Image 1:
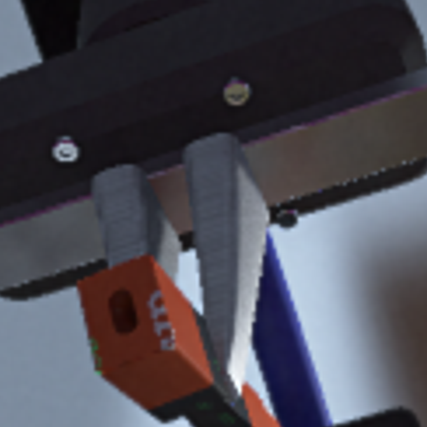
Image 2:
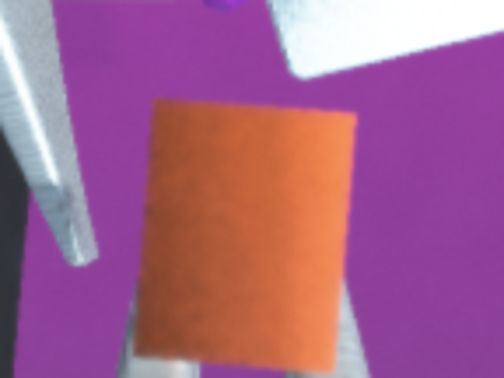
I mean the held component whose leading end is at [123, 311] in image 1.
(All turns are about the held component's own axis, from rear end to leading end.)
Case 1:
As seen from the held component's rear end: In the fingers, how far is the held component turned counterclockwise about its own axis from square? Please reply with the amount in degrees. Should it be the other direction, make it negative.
-5.6

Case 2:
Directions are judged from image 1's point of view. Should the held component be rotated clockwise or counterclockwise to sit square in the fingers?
Clockwise
